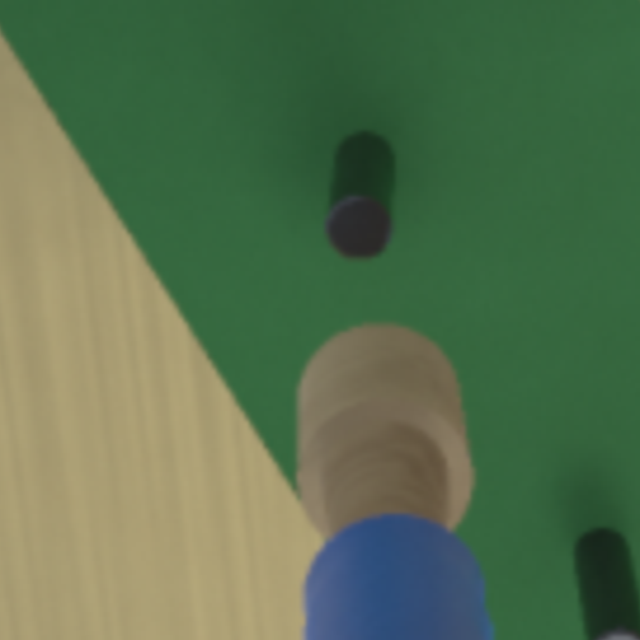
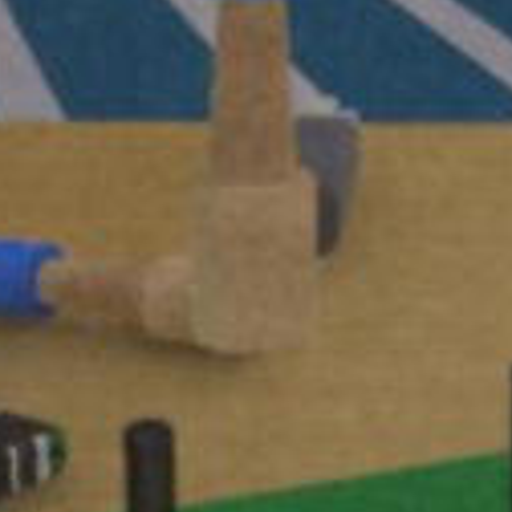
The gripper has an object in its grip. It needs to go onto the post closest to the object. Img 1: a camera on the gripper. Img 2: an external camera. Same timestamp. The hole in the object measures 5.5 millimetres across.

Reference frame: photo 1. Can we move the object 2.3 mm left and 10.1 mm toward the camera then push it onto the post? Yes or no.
No. Swing the object's tail end 2 degrees left, pivoting on its leading end. Then make that move, and slide it straight on.
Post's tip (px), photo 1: [358, 229]
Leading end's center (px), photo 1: [378, 397]
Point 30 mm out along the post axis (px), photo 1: [347, 360]
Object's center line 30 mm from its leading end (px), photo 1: [392, 570]
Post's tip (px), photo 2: [148, 426]
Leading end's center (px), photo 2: [253, 335]
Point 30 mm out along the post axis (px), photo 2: [137, 125]
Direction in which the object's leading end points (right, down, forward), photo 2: [-0.01, 0.98, 0.19]
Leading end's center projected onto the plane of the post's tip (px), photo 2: [255, 425]
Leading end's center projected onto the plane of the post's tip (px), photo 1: [380, 357]

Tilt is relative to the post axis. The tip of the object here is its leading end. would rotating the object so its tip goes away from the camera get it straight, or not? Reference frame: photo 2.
yes

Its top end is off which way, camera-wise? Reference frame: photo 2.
Away from the camera.
